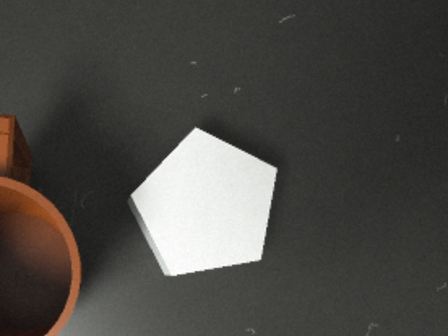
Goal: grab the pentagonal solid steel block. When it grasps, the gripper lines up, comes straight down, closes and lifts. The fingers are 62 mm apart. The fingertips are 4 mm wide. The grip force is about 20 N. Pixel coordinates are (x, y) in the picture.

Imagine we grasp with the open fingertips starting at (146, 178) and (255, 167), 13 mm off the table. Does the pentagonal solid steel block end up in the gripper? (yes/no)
no
